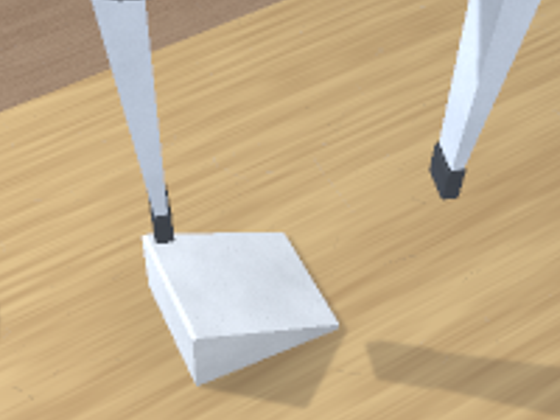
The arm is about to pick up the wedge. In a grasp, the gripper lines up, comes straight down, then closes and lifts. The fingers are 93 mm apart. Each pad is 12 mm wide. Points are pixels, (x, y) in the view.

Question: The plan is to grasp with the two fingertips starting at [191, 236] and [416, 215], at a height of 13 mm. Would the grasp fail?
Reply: Yes.
